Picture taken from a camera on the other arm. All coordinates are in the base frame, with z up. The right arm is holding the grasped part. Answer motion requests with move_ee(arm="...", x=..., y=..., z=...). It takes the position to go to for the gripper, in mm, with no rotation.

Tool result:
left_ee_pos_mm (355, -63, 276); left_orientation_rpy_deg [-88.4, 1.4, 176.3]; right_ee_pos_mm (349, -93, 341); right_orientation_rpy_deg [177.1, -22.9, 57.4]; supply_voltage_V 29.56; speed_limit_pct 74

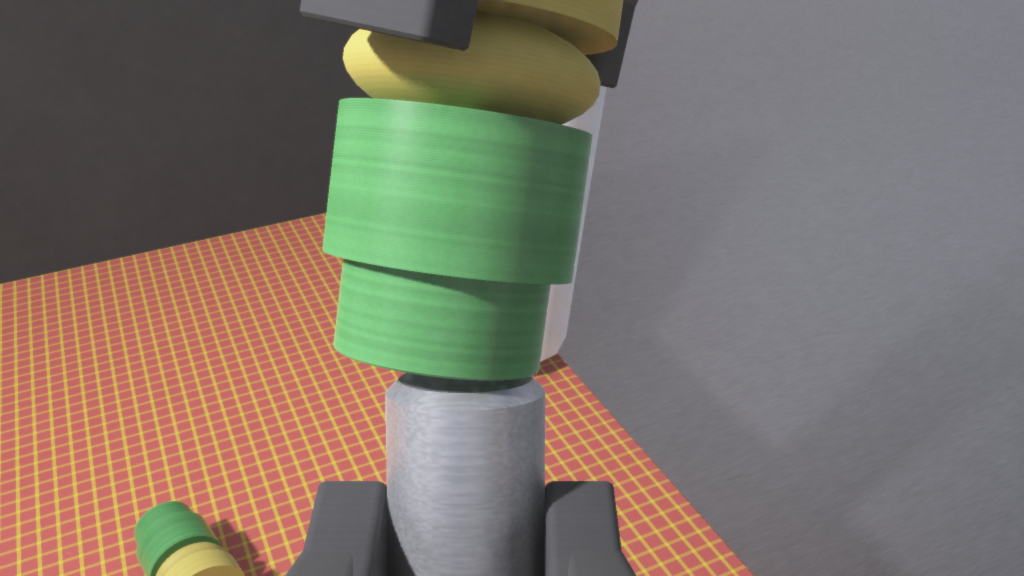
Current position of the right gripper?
(349, -93, 341)
